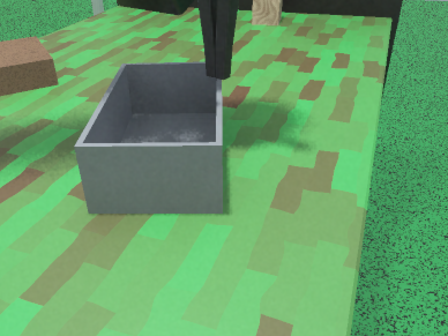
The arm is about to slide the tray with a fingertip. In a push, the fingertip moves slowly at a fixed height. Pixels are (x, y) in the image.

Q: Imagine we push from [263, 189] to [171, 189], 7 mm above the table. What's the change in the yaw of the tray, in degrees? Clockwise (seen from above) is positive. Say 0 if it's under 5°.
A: 24
